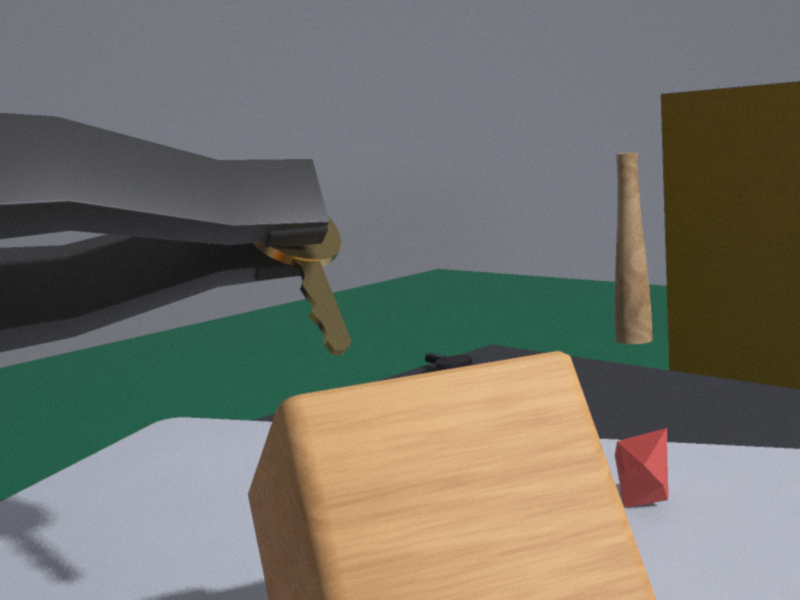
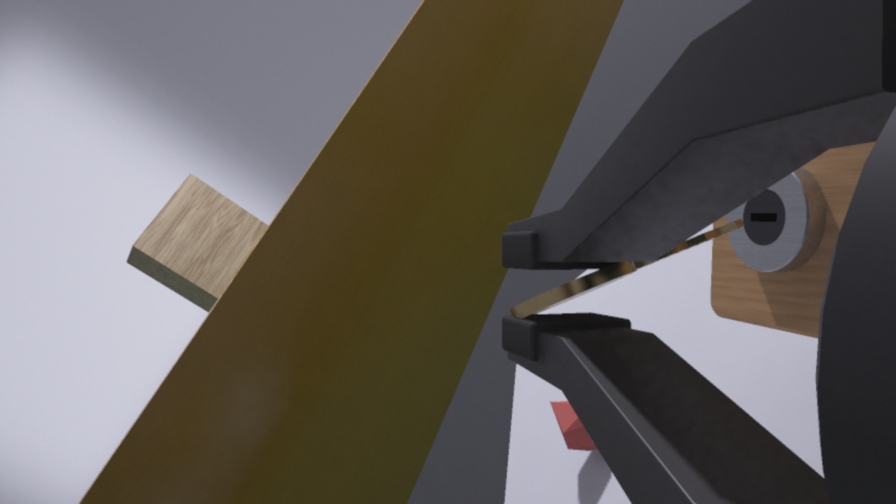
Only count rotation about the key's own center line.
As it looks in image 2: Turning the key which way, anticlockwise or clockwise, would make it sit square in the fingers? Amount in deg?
clockwise, 15 degrees
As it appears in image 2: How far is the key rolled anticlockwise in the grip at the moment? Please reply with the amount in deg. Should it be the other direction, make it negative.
+15
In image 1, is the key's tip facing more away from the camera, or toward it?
toward
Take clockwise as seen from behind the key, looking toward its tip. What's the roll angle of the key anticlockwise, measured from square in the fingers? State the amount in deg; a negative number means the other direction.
+15
